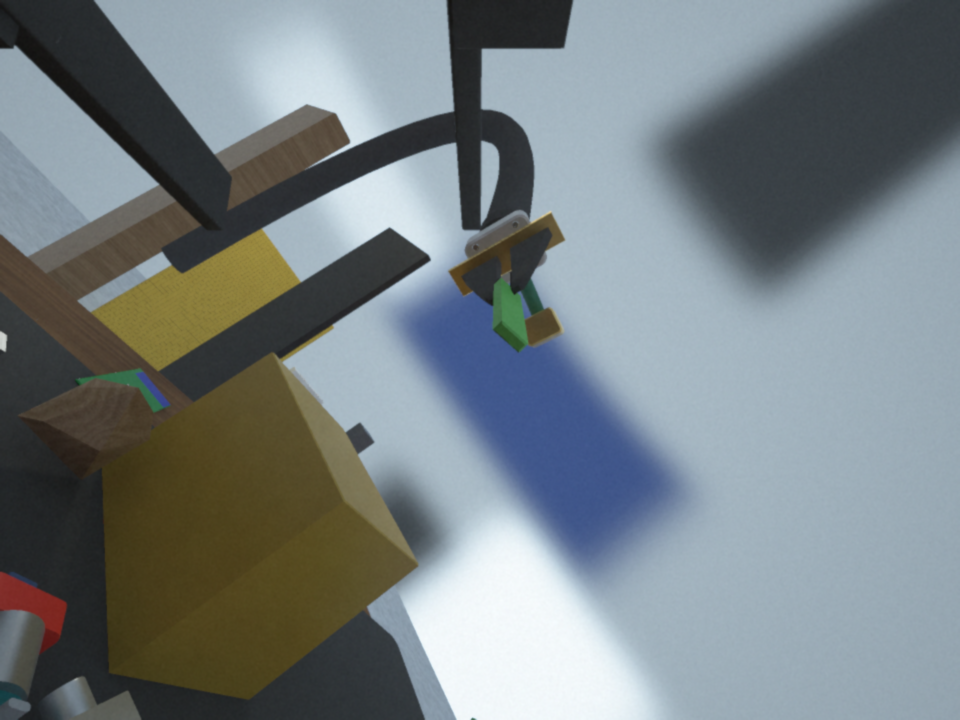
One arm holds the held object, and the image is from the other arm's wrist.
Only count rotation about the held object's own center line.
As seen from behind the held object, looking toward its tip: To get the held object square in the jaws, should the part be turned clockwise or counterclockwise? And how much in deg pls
counterclockwise, 18°
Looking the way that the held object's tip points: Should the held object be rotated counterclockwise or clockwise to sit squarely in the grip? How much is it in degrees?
counterclockwise, 18°
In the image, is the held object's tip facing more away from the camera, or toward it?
toward
